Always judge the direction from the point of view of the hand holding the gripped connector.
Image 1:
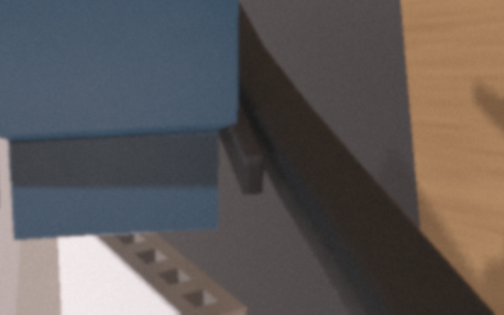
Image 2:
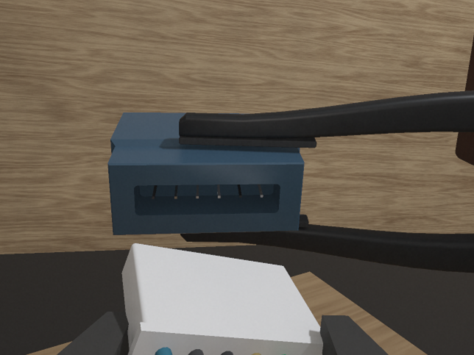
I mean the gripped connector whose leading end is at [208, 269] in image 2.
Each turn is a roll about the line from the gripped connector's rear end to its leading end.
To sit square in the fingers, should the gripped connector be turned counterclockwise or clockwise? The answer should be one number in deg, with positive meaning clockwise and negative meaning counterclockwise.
-19

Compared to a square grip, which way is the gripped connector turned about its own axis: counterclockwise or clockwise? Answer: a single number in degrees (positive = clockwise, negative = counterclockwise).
+19
